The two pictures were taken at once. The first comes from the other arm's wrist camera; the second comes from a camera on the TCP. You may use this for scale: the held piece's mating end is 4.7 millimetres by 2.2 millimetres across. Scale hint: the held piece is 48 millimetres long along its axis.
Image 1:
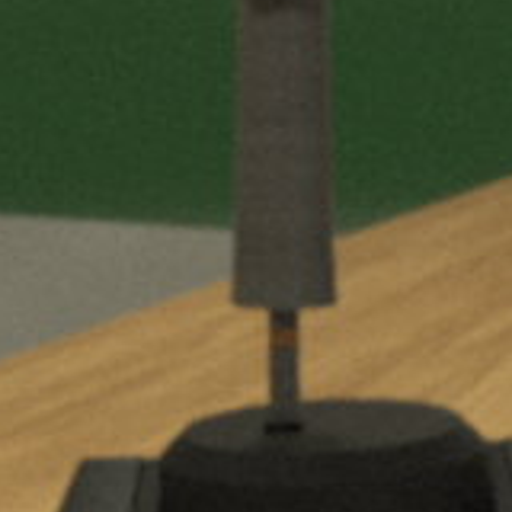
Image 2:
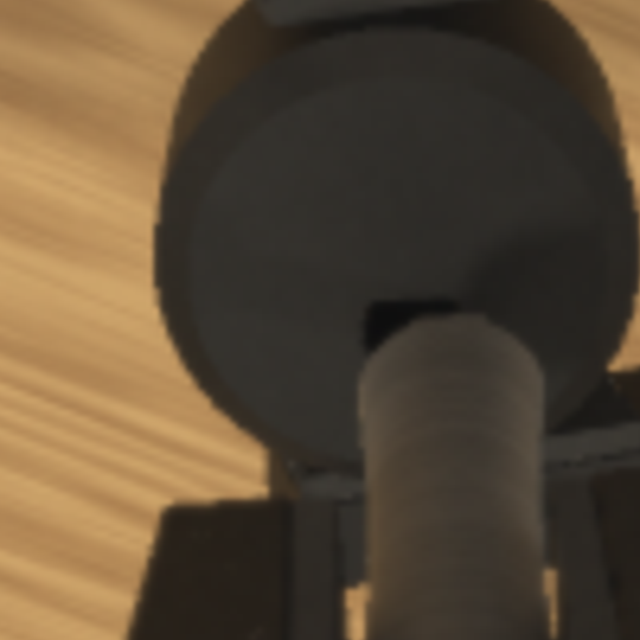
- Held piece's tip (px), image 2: x=449, y=331
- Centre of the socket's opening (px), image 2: x=413, y=327
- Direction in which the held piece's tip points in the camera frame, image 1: [0.00, 0.98, 0.17]
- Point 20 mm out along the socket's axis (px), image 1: x=269, y=162
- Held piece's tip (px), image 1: x=284, y=416
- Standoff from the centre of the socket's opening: 1.2 mm
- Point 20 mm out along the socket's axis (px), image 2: x=417, y=502
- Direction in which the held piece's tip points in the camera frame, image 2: [0.04, -0.39, 0.92]
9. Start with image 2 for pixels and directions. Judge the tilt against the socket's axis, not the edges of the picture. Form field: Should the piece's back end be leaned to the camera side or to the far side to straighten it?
The back end should be leaned 2.8° to the far side.
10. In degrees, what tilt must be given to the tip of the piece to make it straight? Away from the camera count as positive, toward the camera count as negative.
-2.8°
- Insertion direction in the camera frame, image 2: [0.03, -0.43, 0.90]
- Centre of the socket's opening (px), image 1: x=283, y=426
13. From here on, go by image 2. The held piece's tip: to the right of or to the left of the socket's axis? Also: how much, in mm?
Right, 1.8 mm
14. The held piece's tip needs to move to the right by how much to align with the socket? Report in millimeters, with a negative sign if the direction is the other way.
-1.8
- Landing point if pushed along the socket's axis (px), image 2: x=448, y=322
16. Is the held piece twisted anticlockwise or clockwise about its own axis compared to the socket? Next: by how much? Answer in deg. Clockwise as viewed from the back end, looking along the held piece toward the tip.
Anticlockwise, 1.2°
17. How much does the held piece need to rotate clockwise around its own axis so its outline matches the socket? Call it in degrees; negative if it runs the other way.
1.2
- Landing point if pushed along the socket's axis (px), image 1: x=285, y=431
